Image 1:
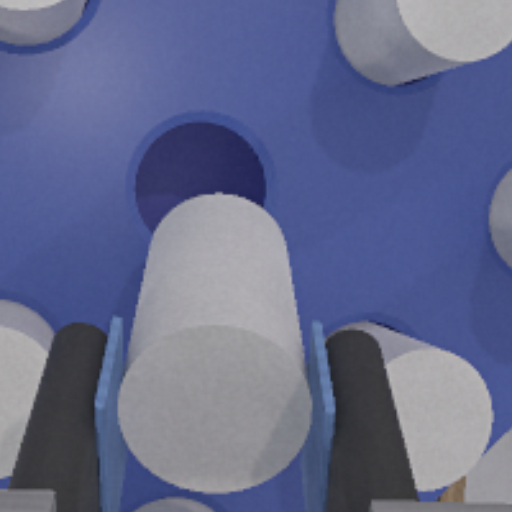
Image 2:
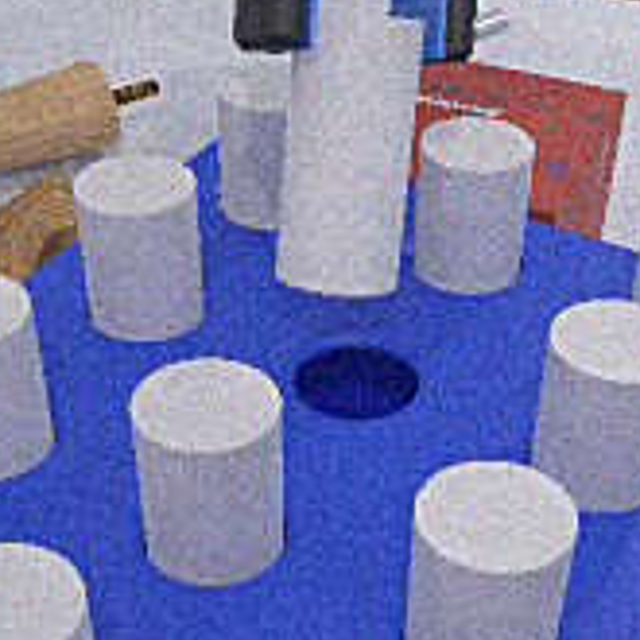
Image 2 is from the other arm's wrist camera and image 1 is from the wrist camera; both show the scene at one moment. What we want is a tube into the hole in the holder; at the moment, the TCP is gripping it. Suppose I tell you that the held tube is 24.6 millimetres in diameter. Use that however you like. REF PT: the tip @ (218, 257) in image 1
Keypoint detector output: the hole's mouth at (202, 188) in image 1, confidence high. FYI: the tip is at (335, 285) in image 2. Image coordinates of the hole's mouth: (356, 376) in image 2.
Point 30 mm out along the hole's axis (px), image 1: (236, 187)
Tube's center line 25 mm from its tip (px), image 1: (216, 319)
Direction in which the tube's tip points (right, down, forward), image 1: [0.02, -0.36, 0.93]
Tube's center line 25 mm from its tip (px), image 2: (347, 158)
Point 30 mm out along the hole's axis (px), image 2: (360, 248)
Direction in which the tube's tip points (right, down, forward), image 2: [-0.10, 0.92, 0.38]
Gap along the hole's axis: 14 mm
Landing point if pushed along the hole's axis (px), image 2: (334, 342)
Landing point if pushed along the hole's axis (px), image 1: (203, 252)
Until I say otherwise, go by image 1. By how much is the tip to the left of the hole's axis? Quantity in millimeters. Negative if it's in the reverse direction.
0
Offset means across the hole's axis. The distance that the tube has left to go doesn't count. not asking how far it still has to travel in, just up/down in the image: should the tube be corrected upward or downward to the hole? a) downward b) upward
b
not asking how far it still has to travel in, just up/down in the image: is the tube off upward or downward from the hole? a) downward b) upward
a
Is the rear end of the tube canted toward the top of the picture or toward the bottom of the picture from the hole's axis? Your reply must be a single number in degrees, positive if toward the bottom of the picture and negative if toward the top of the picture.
18.5
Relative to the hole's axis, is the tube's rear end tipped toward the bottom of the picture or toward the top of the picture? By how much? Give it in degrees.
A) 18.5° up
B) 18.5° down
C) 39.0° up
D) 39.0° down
B
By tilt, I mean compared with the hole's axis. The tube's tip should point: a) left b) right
a
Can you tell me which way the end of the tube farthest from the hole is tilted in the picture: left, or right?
Left
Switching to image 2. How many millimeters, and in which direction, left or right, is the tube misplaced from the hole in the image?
5 mm, left
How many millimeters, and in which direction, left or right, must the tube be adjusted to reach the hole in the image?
5 mm, right
